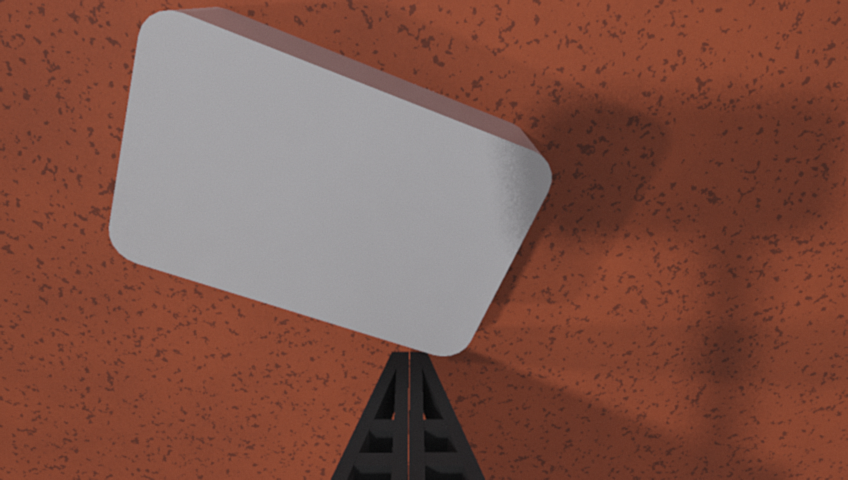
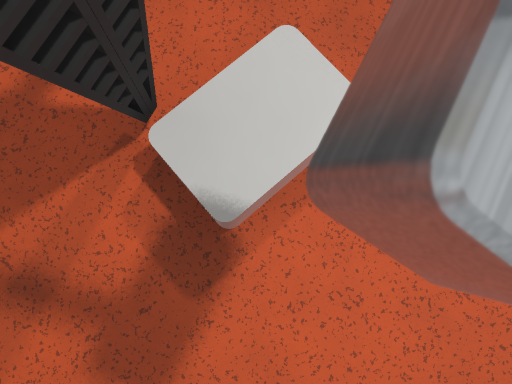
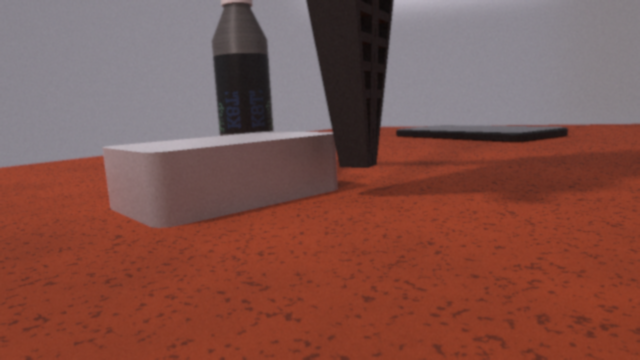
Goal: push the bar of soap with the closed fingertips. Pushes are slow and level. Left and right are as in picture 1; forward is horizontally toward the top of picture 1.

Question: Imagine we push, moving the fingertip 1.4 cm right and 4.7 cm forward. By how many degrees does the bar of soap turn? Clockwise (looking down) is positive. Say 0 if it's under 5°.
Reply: -34

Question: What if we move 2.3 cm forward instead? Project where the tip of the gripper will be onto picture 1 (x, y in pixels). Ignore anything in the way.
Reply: (408, 299)

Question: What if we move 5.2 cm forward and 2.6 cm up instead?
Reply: (405, 242)
